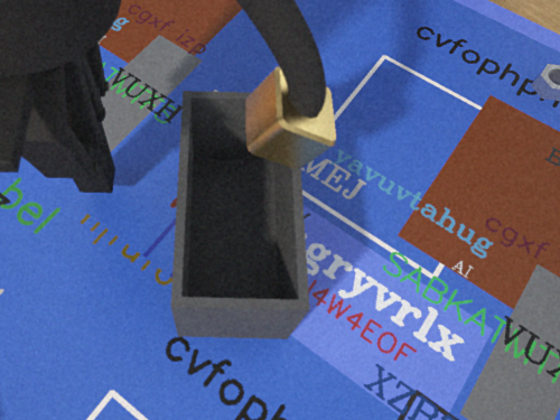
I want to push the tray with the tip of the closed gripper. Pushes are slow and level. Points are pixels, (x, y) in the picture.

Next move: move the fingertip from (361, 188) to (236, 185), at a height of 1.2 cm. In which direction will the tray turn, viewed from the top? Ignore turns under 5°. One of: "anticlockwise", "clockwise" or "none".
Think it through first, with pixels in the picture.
In the picture, it goes mostly left.
The center of mass is at (235, 220). Projected to the push's height, it's at (234, 231).
The push's line passes above the center of mass.
Pushing left, above the center of mass, turns it counterclockwise.
Answer: anticlockwise
